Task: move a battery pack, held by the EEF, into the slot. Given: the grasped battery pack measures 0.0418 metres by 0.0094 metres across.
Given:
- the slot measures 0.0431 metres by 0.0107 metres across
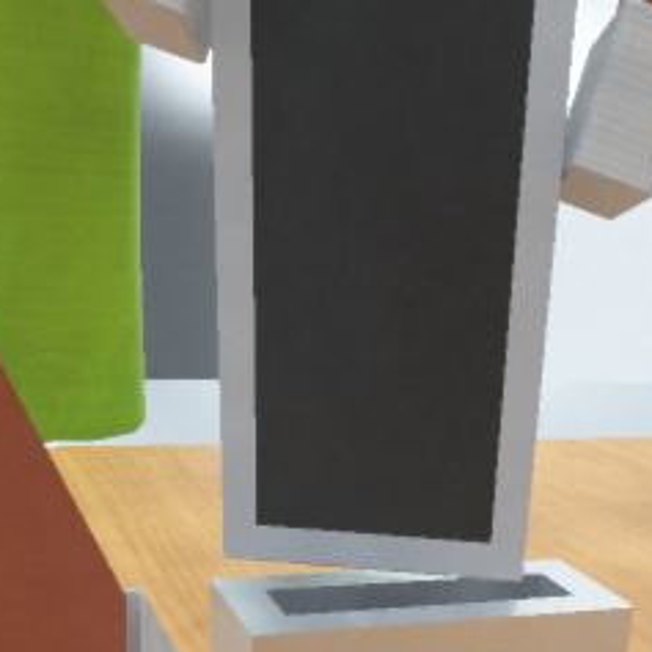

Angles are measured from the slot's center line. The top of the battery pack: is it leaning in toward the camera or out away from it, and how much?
Out away from the camera, 2.1 degrees
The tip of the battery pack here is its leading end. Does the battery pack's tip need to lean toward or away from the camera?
It needs to lean away from the camera.
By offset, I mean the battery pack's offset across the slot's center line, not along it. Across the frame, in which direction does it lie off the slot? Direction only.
left
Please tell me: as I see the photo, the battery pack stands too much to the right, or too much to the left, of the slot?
Too much to the left
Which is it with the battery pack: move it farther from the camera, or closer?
Move it closer to the camera, 3.8 mm.
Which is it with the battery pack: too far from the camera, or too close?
Too far from the camera, 3.8 mm.
